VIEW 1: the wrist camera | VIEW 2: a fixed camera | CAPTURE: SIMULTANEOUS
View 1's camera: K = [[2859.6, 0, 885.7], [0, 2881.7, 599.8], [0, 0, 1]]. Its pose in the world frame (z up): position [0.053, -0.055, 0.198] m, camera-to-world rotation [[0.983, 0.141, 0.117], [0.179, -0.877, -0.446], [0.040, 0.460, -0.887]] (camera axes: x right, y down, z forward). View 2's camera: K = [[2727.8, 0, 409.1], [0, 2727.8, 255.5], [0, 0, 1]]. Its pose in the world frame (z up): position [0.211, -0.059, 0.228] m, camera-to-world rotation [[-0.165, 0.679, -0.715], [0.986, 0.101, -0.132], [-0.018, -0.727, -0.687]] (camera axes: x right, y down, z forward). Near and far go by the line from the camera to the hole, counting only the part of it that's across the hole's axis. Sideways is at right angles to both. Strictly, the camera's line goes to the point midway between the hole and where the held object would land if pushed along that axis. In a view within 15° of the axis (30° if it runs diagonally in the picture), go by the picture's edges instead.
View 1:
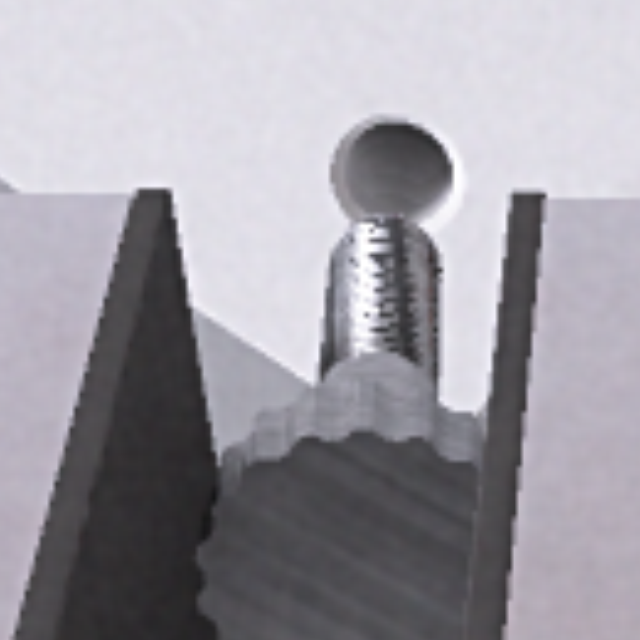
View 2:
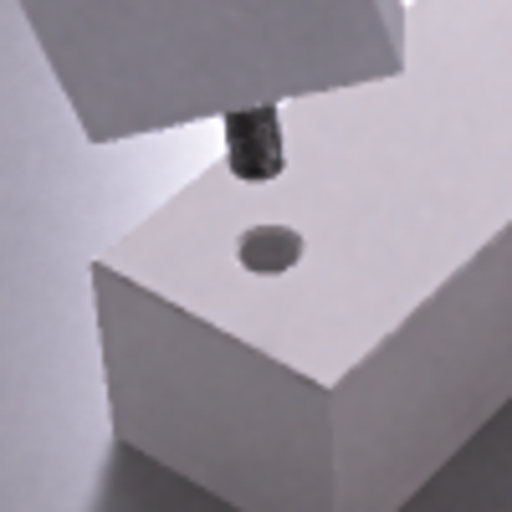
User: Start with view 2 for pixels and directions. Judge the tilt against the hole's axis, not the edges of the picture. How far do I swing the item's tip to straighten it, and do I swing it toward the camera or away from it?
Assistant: 5°, toward the camera

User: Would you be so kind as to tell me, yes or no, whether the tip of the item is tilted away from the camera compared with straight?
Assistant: Yes

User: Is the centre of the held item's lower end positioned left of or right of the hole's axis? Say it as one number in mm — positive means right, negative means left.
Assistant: -0.3

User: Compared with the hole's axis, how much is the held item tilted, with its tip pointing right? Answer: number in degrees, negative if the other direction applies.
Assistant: 2

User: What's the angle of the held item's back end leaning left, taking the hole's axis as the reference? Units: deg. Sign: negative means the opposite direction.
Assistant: 2

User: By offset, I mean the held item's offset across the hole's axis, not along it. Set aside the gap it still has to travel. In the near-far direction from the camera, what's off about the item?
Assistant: It's too near the camera.
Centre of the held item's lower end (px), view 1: x=385, y=263
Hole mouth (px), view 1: x=397, y=178
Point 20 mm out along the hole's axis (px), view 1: x=344, y=337
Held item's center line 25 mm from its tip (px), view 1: x=369, y=524
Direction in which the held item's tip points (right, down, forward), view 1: [-0.13, -0.49, 0.86]
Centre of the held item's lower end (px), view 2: x=258, y=162
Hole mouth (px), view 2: x=268, y=249
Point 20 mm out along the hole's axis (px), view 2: x=255, y=71
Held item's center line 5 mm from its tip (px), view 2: x=252, y=120
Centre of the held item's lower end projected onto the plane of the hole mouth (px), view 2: x=265, y=254
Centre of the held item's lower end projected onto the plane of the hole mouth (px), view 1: x=411, y=183

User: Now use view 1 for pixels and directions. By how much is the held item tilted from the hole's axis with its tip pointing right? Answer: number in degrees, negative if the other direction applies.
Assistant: -5

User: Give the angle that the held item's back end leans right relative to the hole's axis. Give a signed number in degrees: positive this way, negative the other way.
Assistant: 5
